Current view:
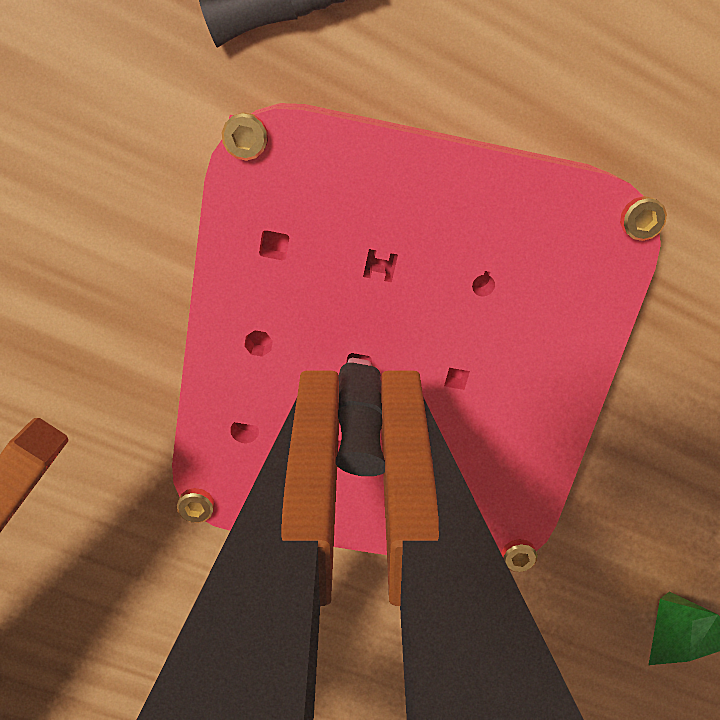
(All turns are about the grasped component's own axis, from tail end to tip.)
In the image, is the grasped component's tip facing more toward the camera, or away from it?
Away
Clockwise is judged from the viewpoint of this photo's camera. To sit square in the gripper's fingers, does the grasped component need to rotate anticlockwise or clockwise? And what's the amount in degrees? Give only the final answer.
12° anticlockwise
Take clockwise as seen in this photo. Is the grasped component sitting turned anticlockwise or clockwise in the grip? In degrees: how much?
12° clockwise
